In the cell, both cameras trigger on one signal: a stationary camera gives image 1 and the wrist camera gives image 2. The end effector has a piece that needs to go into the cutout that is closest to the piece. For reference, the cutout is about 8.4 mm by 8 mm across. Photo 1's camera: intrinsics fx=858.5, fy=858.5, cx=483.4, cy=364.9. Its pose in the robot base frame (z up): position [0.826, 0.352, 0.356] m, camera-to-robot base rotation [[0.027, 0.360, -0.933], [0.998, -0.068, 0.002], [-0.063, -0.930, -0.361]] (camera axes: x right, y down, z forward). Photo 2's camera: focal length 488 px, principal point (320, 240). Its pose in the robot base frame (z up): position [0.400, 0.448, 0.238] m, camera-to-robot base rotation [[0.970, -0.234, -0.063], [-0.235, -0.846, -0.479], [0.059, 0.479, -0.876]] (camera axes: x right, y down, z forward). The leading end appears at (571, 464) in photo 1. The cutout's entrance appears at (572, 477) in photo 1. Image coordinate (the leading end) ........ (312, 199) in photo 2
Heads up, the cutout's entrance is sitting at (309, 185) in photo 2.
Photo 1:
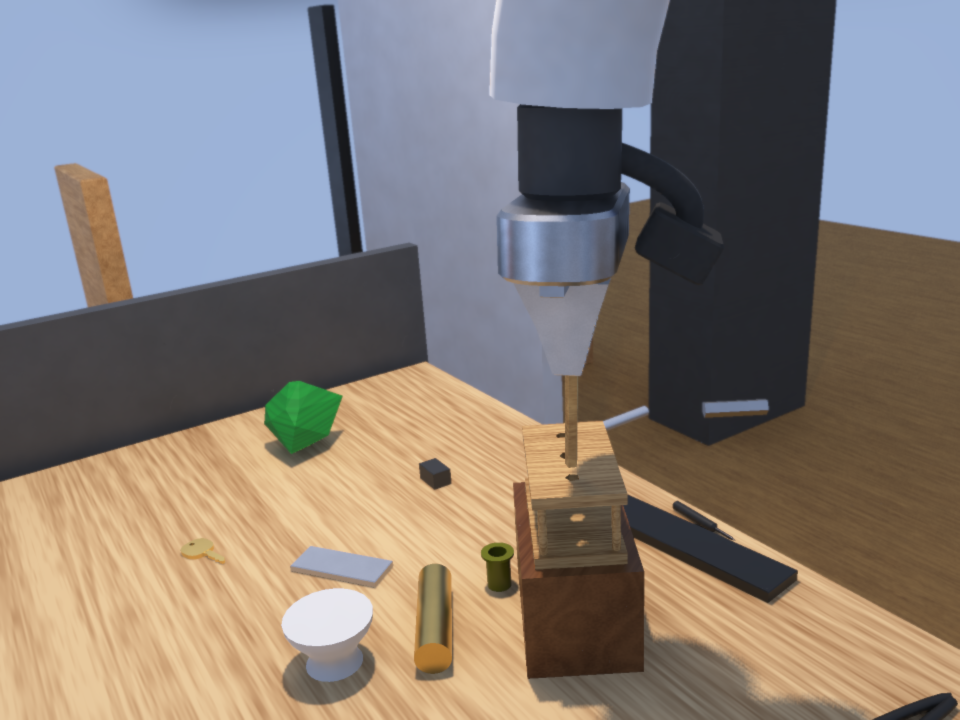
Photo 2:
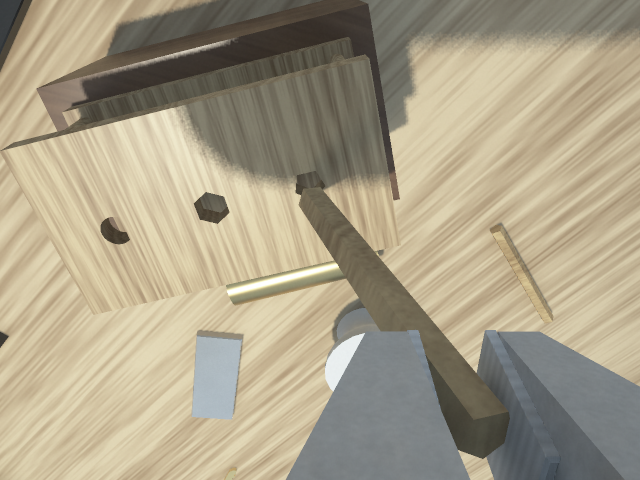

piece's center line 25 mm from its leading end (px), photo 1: (571, 429)
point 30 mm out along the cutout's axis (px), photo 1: (570, 430)
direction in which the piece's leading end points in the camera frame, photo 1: [0.05, 0.83, 0.56]
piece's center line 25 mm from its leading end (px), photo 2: (342, 240)
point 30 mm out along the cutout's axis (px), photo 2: (314, 238)
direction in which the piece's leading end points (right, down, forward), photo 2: [-0.27, -0.41, 0.87]
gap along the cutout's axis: 9 mm
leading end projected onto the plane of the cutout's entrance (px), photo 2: (310, 185)
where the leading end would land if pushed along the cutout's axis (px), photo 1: (571, 477)

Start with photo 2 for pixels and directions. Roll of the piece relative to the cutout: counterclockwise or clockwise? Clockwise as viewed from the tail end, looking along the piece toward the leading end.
clockwise

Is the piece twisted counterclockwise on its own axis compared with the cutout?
no

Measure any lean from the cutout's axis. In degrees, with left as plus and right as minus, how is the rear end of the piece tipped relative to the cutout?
-12°

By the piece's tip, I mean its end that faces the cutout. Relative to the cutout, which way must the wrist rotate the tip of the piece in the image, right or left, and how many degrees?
Right, 12 degrees

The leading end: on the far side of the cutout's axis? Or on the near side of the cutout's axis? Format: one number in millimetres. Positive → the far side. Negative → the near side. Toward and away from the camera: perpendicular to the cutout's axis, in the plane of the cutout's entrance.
0

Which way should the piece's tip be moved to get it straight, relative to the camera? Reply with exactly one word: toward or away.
toward

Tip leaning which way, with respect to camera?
Away from the camera.

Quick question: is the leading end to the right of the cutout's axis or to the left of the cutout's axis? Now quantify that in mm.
0 mm

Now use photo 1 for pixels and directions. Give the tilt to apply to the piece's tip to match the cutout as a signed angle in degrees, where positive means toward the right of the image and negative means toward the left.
+2°

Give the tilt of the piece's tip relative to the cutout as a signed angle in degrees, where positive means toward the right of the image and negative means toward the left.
-2°
